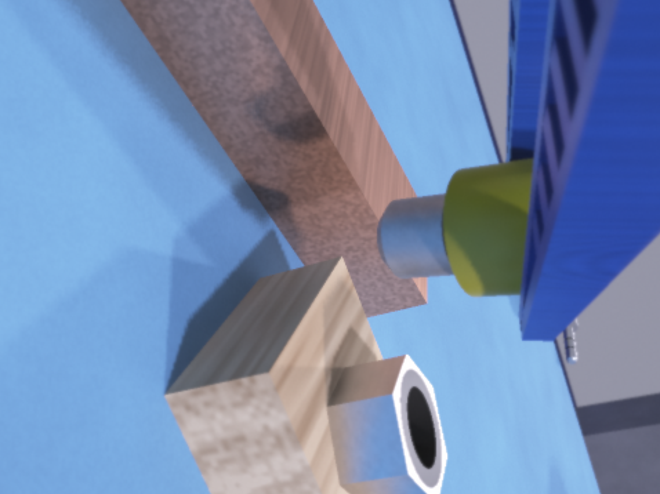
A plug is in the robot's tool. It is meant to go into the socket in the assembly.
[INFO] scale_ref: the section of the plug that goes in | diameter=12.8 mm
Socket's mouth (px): x=421, y=426
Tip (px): x=390, y=239
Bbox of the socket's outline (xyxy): [406, 386, 436, 469]
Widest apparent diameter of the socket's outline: 84 px
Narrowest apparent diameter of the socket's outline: 25 px
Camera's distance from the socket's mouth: 13.5 cm
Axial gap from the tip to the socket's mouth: 4.3 mm
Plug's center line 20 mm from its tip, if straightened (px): x=510, y=207
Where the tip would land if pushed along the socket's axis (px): x=366, y=246
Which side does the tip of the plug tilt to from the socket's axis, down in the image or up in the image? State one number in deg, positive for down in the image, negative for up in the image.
-10
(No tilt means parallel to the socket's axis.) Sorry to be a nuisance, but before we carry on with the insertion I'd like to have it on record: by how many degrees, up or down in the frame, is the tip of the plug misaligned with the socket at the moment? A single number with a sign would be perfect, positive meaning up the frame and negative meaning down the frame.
+10°
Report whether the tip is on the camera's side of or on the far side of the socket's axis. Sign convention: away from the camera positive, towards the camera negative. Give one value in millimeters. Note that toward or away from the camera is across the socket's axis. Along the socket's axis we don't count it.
-7.2
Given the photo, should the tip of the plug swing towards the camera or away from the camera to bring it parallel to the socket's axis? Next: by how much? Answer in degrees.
Towards, 10 deg
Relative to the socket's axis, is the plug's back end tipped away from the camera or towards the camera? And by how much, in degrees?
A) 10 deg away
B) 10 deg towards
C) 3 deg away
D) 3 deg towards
B
